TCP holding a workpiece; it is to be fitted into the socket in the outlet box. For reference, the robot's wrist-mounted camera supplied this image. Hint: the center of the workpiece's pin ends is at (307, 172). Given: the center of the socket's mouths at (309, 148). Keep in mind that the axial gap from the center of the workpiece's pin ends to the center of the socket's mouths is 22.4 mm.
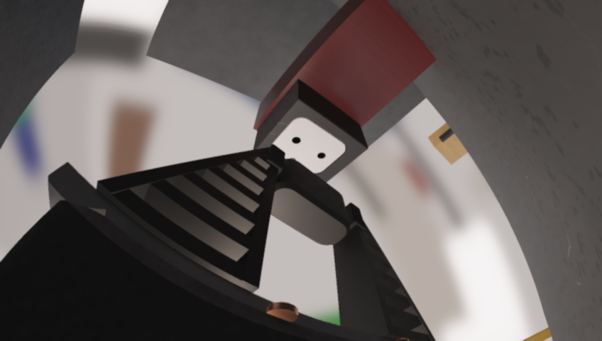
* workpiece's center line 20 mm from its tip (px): (307, 193)
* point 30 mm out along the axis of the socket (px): (311, 187)
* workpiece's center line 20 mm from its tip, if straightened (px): (308, 203)
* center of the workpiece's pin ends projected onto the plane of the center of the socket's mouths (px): (306, 144)
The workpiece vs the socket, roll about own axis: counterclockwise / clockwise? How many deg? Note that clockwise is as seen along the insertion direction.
2° clockwise
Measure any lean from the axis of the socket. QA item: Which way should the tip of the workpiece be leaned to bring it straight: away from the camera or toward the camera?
The tip should be leaned 18° toward the camera.
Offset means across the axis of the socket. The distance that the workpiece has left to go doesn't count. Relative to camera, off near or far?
Near
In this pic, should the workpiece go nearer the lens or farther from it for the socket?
Farther
